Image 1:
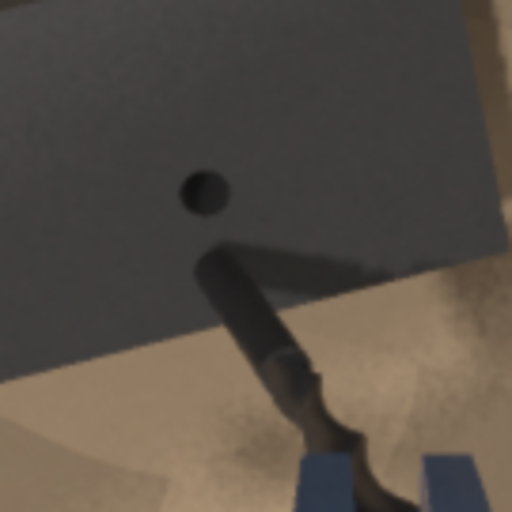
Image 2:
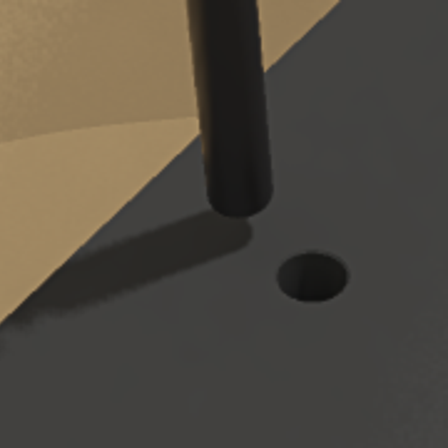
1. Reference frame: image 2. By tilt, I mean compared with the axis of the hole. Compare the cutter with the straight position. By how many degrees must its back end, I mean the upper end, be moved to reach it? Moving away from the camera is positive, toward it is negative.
+11°

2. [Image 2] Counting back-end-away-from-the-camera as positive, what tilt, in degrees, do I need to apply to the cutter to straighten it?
11 degrees

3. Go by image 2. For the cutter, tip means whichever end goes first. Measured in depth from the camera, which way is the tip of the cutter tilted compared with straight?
Away from the camera

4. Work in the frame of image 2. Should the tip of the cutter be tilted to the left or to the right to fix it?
The tip should be tilted to the left.

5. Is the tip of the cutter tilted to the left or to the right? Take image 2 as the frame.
The tip is tilted to the right.

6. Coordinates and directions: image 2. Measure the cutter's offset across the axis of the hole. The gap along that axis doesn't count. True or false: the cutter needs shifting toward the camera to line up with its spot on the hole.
True

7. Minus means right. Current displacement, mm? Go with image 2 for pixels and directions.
6.4 mm
